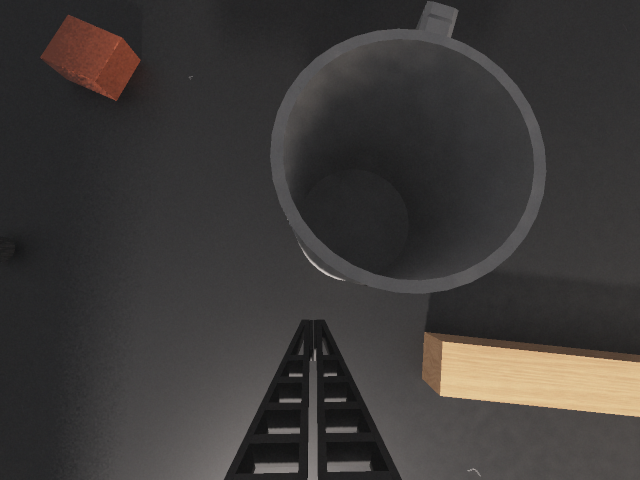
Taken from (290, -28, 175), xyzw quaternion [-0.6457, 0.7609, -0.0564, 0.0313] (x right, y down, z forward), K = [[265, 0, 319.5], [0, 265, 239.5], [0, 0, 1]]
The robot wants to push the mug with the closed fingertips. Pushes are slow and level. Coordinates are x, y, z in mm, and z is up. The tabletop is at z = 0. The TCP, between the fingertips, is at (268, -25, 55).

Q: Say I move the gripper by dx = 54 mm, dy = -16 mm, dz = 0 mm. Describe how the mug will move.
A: It slides, and turns clockwise by about 20° (seen from above).
